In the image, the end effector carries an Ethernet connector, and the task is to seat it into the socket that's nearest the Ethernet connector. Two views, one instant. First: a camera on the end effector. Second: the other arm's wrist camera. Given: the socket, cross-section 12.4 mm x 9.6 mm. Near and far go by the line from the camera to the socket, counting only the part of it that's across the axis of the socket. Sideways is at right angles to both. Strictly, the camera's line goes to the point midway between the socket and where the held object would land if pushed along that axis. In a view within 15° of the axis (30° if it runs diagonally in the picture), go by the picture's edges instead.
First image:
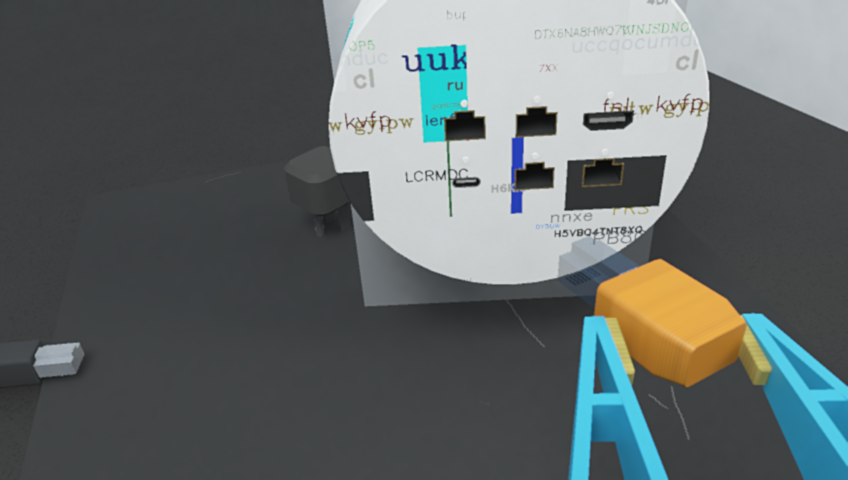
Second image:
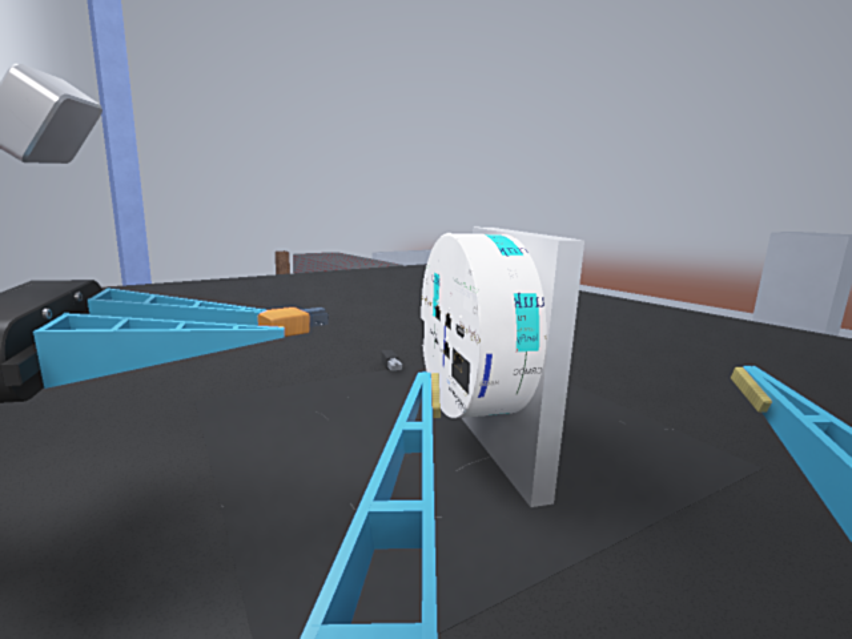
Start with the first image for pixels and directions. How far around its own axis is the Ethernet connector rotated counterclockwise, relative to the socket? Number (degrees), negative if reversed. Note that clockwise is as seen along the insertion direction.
-2.2
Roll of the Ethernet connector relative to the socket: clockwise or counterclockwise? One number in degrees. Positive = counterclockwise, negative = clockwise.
-2.2
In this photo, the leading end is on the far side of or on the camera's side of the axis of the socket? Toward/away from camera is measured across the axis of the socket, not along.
Camera's side
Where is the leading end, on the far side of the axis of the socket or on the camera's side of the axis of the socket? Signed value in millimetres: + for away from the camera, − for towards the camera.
-6
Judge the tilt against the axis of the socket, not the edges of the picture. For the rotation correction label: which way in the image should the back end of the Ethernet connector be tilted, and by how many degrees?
Left, 29.7°
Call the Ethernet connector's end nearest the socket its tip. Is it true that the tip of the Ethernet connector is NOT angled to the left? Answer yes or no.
no
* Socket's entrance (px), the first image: x=536, y=124
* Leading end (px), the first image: x=577, y=259
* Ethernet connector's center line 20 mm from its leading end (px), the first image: x=643, y=305
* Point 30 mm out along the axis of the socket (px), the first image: x=550, y=171
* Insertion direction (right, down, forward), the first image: [-0.01, -0.57, 0.82]
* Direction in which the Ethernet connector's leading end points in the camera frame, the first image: [-0.51, -0.44, 0.74]
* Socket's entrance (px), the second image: x=448, y=322
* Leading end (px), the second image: x=323, y=316
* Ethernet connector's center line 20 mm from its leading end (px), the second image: x=293, y=320
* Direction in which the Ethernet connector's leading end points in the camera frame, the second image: [0.69, -0.12, 0.71]
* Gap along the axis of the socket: 80 mm
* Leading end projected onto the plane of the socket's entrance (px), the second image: x=447, y=313
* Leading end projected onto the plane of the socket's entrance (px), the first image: x=531, y=109
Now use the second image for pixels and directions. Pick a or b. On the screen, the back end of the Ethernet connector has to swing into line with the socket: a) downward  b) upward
b
